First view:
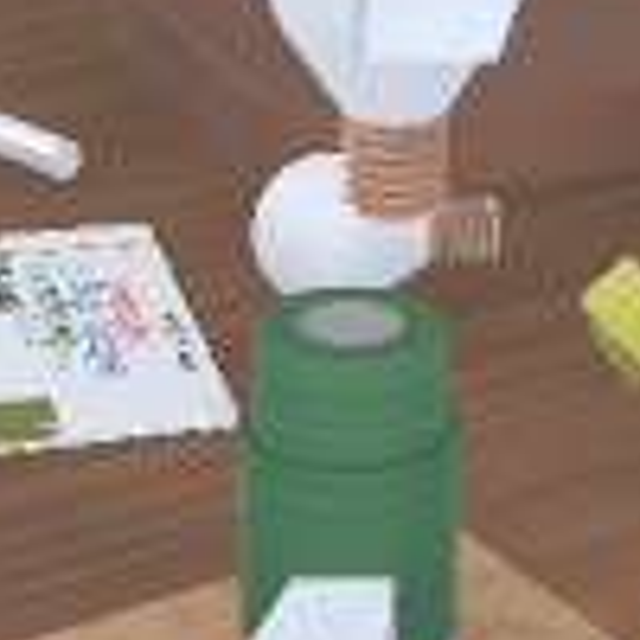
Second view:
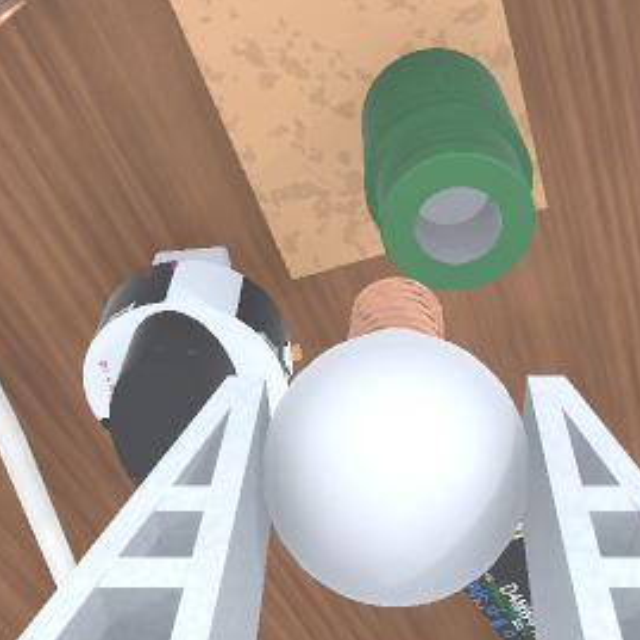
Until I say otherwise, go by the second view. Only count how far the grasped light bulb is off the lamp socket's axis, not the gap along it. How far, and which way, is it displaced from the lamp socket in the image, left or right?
10 mm left

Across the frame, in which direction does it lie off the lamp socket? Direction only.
left

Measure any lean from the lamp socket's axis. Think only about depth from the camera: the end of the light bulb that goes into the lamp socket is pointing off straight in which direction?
Away from the camera

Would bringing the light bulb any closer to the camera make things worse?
No

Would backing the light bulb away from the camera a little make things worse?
Yes

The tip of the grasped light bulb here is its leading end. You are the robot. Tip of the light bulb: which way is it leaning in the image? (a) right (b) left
a

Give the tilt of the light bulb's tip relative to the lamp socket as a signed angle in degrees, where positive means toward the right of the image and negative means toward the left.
+3°

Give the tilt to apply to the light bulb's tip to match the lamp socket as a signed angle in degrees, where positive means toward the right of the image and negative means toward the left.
-3°
